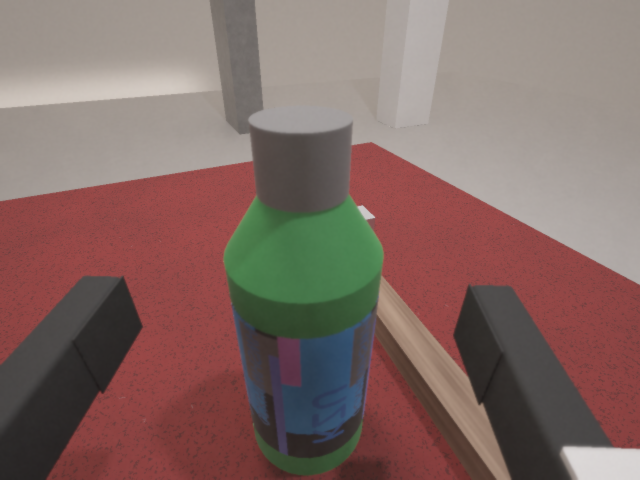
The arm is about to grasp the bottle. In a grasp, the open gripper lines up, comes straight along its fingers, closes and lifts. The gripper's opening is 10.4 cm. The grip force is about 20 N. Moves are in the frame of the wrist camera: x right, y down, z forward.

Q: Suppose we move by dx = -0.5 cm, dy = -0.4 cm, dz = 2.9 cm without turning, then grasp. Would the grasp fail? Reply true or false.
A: false

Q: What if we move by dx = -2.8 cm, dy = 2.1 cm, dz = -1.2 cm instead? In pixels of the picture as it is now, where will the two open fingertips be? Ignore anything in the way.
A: [15, 380] and [376, 391]

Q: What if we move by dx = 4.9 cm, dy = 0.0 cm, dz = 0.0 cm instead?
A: [284, 302] and [614, 310]
